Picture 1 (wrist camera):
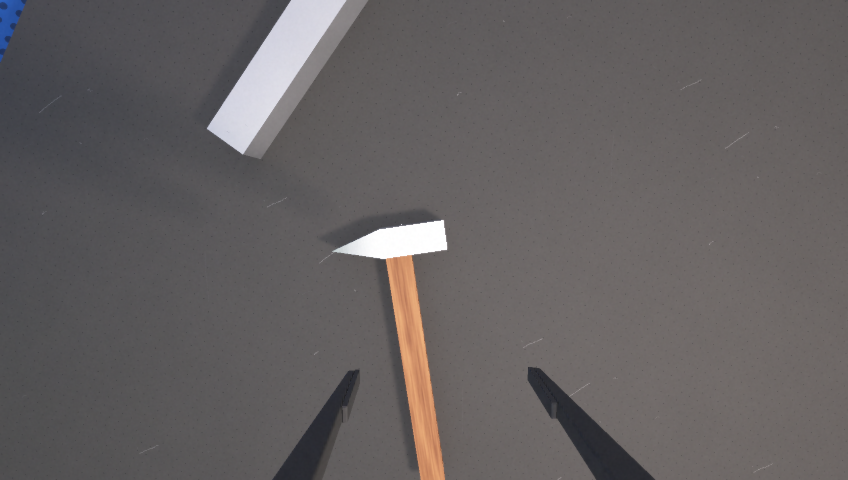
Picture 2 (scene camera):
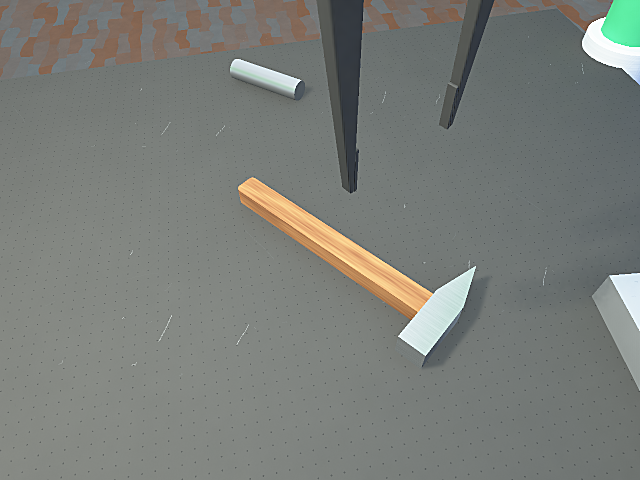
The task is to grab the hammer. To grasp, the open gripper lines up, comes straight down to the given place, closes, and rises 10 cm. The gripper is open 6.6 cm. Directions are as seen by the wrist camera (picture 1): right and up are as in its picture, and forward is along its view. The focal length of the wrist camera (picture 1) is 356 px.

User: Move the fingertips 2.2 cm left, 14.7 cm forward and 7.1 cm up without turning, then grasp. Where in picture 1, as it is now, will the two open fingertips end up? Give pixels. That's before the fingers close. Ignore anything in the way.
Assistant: (365, 217) and (447, 216)

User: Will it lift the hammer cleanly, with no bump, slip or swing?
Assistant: No

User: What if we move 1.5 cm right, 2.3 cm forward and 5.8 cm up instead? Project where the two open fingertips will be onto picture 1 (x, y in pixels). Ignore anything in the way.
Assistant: (401, 230) and (545, 229)

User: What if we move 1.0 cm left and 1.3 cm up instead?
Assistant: (335, 342) and (502, 340)
